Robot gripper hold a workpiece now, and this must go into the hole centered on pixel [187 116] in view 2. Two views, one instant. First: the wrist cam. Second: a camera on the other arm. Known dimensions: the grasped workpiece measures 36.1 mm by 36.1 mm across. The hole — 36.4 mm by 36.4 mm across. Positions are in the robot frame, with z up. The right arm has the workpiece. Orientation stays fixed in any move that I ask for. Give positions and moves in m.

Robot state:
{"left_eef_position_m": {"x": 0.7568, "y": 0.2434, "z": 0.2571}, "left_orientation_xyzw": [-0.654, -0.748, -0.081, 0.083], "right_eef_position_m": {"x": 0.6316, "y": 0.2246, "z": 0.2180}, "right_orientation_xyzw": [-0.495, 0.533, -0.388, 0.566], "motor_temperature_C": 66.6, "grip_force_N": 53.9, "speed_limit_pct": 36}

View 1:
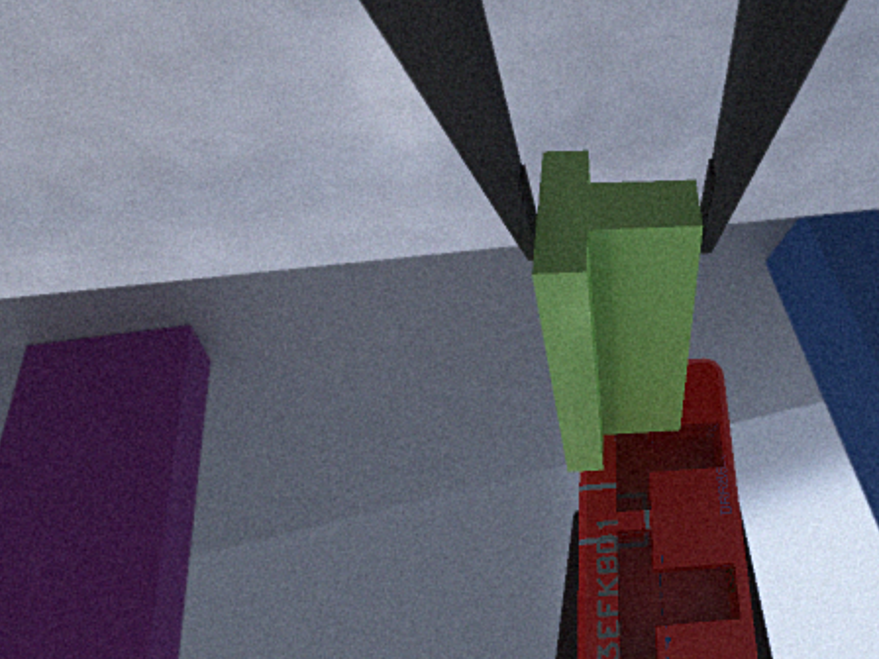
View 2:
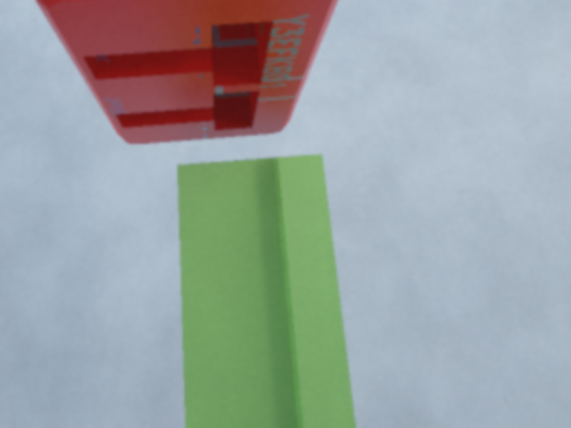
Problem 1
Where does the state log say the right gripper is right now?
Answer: {"x": 0.6316, "y": 0.2246, "z": 0.2180}
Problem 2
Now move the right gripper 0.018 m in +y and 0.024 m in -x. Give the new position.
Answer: {"x": 0.6076, "y": 0.2426, "z": 0.2180}
